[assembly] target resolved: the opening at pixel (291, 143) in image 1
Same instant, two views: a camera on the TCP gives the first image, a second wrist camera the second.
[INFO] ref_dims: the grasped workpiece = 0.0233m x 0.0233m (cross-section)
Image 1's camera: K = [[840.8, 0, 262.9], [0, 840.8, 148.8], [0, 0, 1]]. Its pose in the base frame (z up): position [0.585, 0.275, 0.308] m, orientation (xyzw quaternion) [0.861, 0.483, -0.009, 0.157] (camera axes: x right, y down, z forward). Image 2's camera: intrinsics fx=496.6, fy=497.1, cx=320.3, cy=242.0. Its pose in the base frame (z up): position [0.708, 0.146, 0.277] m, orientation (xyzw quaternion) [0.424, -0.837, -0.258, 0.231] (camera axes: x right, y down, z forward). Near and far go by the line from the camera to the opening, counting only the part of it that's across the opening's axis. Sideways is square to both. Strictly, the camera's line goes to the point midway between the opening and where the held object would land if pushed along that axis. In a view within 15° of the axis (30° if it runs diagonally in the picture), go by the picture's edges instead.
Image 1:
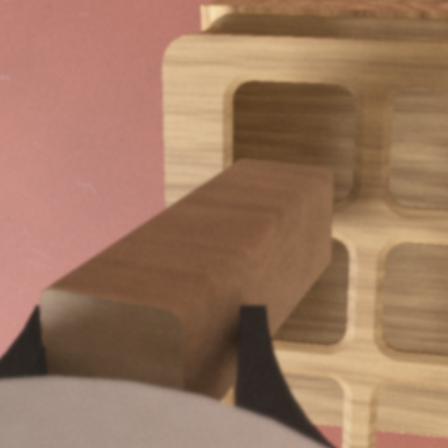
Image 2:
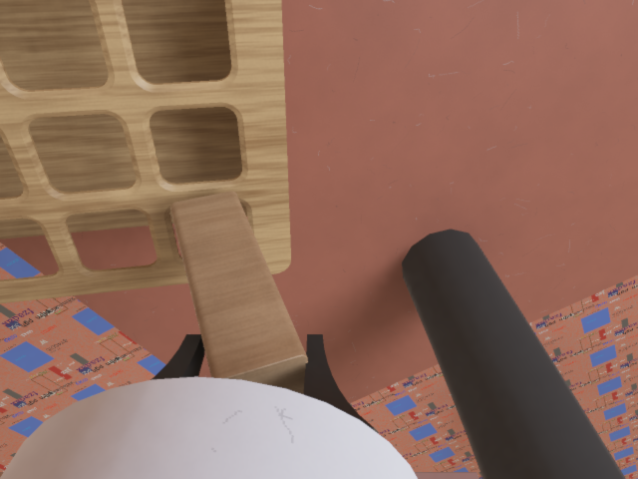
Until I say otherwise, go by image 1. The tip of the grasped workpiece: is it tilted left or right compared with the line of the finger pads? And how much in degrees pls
Right, 20.6°
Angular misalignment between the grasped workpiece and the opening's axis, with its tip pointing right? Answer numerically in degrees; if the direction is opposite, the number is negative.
10.3
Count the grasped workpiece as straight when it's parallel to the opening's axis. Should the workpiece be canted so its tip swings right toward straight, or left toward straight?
Left
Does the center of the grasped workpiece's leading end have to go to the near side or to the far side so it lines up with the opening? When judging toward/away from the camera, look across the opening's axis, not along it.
Near side
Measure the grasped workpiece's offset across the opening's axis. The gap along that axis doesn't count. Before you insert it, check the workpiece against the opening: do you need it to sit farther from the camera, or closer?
Closer
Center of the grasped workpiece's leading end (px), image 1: [283, 211]
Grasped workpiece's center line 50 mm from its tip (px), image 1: [187, 300]
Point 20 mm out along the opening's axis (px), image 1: [279, 167]
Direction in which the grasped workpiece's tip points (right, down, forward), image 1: [0.35, -0.24, 0.90]
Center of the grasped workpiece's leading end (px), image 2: [208, 222]
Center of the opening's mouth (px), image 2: [211, 234]
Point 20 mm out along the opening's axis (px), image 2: [211, 268]
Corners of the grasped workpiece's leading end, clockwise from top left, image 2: [169, 202], [236, 189], [242, 240], [181, 254]
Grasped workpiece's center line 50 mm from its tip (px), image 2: [240, 321]
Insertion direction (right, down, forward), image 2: [-0.17, -0.63, 0.76]
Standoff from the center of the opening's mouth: 10.2 mm
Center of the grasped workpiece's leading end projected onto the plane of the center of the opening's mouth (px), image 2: [208, 206]
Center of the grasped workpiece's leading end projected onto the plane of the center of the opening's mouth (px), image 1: [289, 197]
